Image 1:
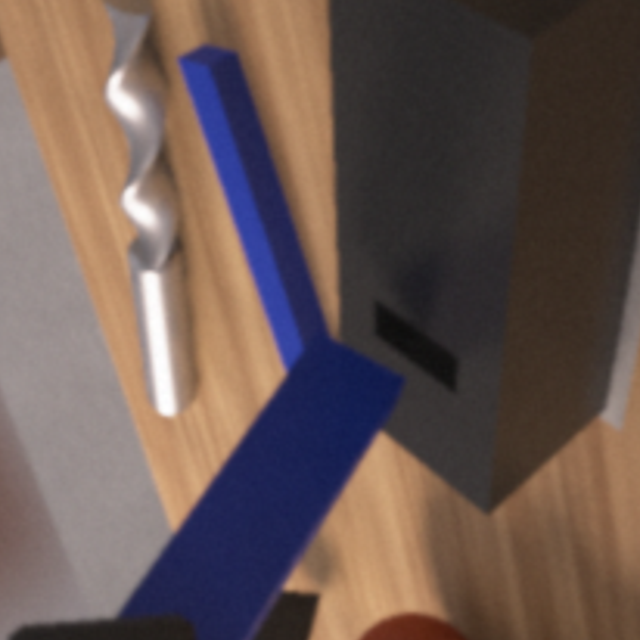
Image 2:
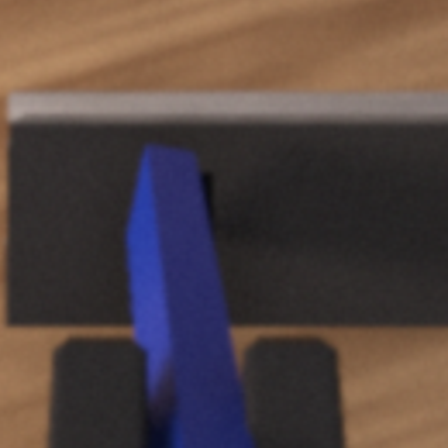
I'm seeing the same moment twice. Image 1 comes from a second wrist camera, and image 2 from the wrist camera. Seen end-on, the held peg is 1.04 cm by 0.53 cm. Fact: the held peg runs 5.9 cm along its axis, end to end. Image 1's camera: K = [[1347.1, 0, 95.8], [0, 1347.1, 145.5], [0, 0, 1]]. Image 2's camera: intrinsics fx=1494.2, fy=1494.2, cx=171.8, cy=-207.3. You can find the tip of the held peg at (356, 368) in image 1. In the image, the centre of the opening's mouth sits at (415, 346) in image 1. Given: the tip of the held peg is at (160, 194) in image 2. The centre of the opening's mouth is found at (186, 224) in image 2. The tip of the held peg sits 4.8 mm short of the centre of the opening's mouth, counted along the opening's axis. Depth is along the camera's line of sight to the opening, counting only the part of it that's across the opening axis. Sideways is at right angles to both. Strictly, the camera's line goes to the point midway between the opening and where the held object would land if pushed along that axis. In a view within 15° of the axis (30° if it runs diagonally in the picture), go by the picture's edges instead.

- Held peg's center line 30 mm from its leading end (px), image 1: (213, 585)
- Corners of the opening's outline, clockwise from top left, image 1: (374, 298), (458, 358), (456, 395), (374, 335)
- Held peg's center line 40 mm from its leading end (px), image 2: (188, 397)
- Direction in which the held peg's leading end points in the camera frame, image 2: [-0.06, -0.15, 0.99]
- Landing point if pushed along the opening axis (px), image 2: (161, 189)
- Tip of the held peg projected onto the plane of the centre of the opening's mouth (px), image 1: (387, 343)
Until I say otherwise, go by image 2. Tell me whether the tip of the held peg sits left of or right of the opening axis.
Left
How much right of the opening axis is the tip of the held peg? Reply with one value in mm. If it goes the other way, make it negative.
-2.8
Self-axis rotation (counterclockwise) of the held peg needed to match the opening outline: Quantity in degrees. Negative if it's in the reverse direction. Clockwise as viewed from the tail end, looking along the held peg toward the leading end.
+10.8
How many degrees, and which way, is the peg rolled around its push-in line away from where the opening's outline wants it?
10.8° clockwise.
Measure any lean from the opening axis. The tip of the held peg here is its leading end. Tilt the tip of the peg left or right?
Right
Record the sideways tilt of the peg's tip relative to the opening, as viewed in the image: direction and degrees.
Left, 3.6°
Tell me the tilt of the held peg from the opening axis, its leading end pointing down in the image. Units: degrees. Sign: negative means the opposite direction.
-17.9
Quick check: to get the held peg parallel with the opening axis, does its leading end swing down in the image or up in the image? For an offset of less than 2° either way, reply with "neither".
Down
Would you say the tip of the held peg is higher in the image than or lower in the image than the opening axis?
Higher
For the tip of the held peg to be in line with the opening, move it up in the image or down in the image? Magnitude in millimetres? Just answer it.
Down, 3.8 mm
